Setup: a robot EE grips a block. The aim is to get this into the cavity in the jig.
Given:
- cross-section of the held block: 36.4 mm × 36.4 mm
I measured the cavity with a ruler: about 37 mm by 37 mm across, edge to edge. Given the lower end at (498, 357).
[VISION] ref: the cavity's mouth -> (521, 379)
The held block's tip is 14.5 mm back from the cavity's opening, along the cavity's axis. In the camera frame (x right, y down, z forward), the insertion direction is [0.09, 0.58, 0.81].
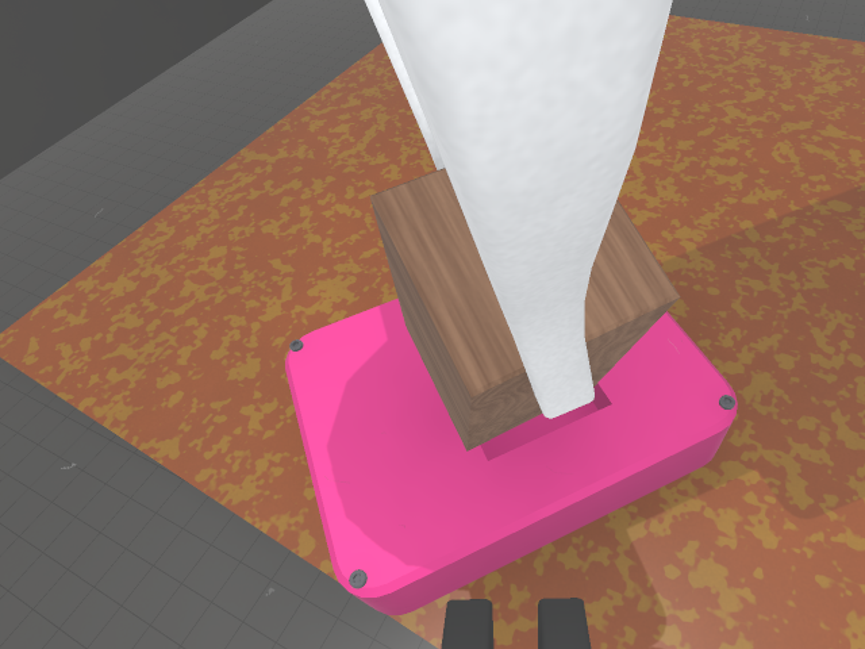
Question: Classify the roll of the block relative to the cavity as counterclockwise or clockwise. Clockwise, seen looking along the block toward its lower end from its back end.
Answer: counterclockwise

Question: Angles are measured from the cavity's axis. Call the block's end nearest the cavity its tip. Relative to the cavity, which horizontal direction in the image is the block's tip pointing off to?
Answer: Left

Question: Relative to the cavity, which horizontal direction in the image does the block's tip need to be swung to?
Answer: Right

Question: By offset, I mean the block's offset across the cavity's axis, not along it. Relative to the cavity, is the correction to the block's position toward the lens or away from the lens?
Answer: Away from the lens

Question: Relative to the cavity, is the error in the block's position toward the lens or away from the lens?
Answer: Toward the lens

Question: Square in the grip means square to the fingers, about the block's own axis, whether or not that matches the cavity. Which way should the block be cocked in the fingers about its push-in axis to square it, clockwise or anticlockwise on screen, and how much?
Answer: clockwise, 9°

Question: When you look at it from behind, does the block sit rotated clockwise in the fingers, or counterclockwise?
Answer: counterclockwise

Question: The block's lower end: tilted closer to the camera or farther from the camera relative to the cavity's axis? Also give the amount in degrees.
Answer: farther, 19°

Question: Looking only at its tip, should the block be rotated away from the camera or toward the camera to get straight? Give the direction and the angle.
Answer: Toward the camera, 19°
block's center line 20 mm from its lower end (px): (504, 331)
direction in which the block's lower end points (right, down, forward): [-0.09, 0.31, 0.95]
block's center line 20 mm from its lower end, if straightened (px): (490, 308)
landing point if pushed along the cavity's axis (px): (504, 386)
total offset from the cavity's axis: 0.005 m
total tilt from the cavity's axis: 20°
